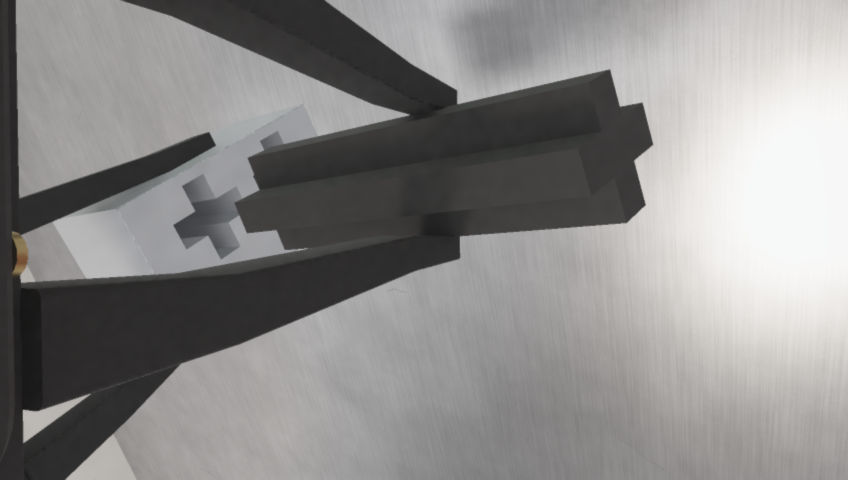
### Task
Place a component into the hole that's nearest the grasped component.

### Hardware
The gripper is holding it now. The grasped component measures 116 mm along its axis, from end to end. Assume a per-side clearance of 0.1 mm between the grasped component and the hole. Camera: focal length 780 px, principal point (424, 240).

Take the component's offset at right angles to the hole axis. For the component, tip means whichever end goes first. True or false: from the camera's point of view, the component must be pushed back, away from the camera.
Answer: True
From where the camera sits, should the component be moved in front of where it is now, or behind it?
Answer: behind
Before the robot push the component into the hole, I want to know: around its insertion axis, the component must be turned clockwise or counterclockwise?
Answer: Counterclockwise
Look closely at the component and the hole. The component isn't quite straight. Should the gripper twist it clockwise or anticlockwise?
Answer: anticlockwise
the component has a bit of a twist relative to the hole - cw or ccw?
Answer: cw
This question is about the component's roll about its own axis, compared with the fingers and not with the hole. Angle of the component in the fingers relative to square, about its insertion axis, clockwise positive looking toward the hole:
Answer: -24°
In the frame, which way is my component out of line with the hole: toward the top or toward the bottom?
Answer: top
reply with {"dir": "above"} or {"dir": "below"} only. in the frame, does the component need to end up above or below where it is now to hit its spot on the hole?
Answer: {"dir": "below"}
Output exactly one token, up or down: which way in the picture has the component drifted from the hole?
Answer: up
